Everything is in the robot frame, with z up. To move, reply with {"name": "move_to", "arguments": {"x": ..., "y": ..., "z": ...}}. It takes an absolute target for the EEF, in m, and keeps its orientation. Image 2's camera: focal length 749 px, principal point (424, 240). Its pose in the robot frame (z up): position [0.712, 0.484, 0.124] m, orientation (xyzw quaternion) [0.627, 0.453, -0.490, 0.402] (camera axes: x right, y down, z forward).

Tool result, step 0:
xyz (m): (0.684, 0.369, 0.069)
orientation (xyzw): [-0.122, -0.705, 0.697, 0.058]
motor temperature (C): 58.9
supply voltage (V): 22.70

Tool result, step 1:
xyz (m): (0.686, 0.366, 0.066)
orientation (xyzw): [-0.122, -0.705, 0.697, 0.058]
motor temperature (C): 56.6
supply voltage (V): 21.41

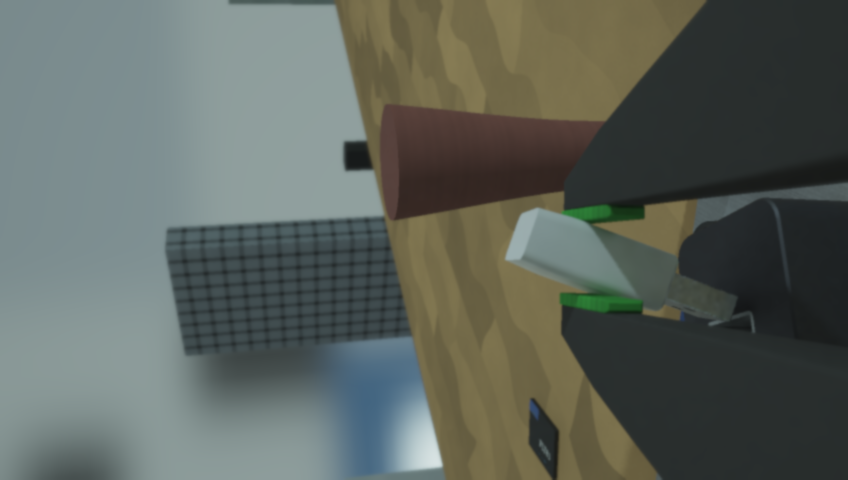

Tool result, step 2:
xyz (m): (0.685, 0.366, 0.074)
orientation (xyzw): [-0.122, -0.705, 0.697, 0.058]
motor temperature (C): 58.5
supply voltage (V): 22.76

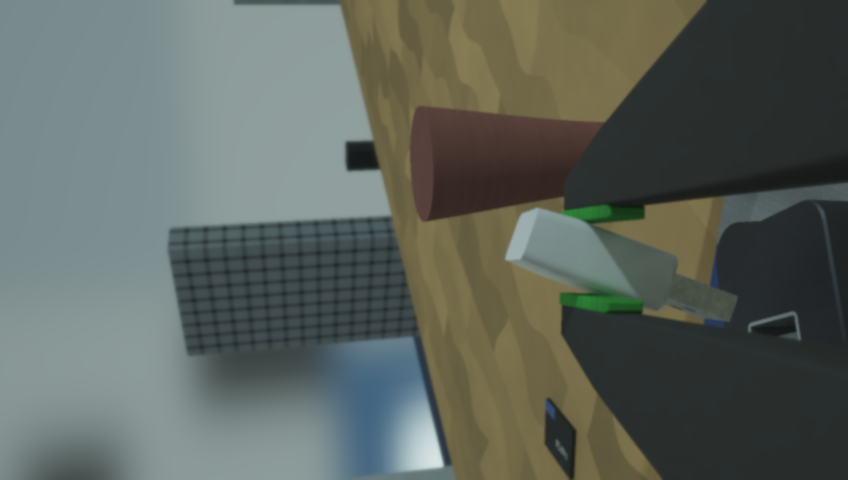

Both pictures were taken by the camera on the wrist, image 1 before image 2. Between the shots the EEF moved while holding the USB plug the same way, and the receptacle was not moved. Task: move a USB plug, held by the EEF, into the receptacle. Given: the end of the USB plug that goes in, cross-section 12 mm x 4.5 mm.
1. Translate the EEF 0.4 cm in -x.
{"name": "move_to", "arguments": {"x": 0.681, "y": 0.366, "z": 0.074}}
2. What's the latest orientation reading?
[-0.122, -0.705, 0.697, 0.058]
